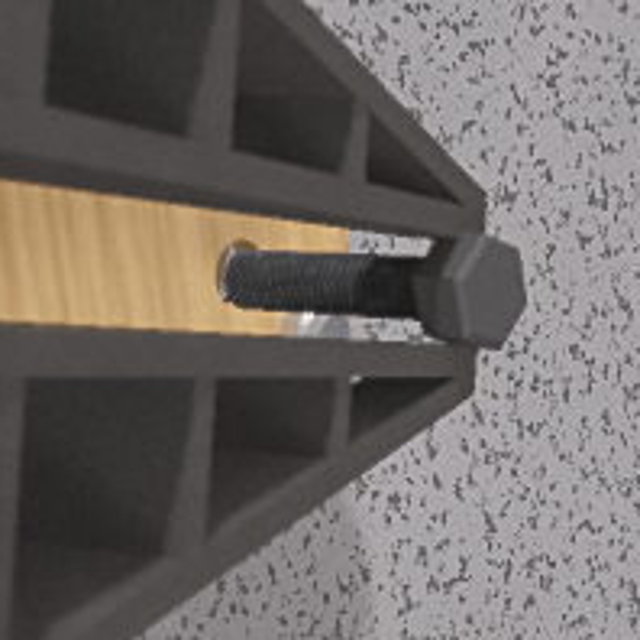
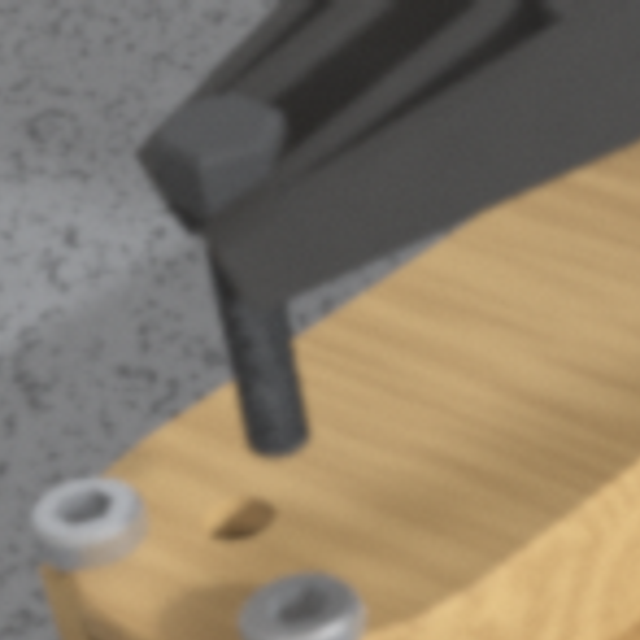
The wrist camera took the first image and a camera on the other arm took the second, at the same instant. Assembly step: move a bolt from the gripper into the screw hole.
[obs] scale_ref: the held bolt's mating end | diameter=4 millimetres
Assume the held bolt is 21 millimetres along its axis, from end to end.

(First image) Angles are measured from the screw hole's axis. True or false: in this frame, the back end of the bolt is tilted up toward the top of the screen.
True

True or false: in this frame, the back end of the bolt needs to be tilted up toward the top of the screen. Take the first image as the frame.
False

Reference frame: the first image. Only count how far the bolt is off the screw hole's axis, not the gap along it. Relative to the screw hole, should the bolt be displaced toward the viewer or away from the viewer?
Away from the viewer
